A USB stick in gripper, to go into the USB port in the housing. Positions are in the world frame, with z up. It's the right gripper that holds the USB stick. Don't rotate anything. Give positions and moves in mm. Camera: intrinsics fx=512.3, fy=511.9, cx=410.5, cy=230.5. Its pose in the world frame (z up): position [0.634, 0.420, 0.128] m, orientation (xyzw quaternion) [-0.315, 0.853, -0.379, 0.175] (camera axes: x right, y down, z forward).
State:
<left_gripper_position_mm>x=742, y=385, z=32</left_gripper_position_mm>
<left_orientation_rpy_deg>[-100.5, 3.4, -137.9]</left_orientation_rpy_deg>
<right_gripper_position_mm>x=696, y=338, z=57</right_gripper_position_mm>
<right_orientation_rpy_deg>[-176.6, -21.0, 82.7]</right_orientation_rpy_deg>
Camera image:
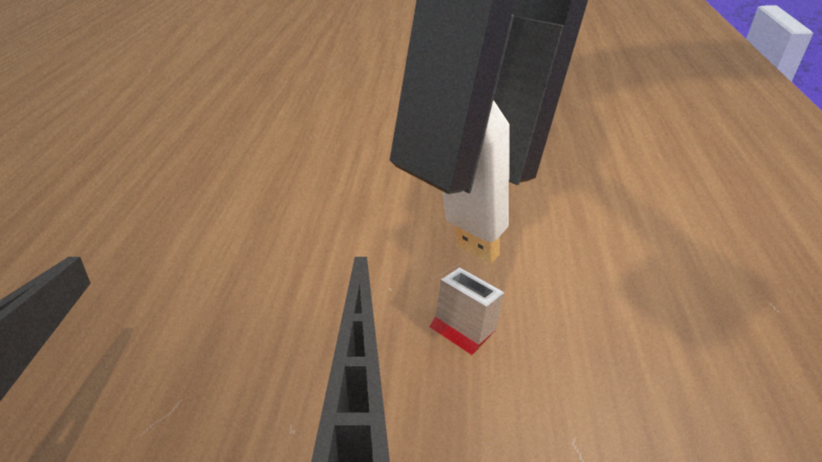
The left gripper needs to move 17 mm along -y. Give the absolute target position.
x=742, y=368, z=32
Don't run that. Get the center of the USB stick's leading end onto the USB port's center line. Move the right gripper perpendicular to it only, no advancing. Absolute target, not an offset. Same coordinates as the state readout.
x=695, y=340, z=57
